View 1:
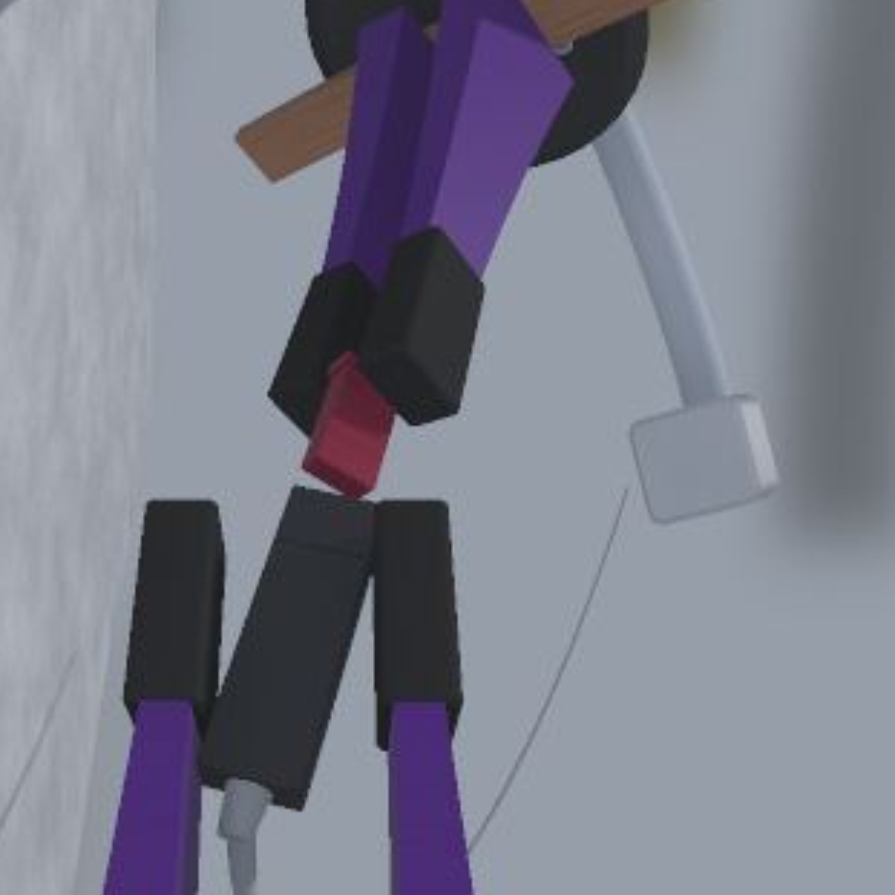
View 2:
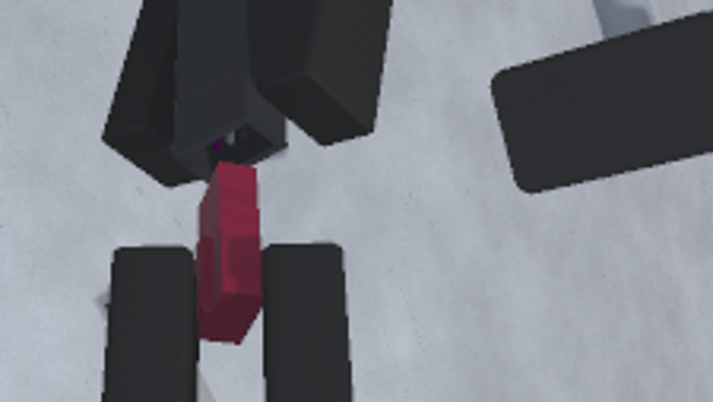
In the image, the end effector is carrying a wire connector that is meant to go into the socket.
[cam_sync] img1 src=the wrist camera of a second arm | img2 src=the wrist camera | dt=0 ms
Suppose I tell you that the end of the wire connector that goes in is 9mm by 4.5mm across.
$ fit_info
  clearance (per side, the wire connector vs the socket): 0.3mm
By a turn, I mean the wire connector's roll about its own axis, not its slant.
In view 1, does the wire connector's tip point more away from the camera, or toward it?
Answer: Toward
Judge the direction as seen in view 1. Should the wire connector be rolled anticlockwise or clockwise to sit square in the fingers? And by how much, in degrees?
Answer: Clockwise, 18°
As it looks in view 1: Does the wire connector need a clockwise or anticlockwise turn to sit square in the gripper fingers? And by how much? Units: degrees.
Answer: Clockwise, 18°
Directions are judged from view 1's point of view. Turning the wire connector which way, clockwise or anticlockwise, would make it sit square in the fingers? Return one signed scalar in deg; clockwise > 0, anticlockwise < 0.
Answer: +18
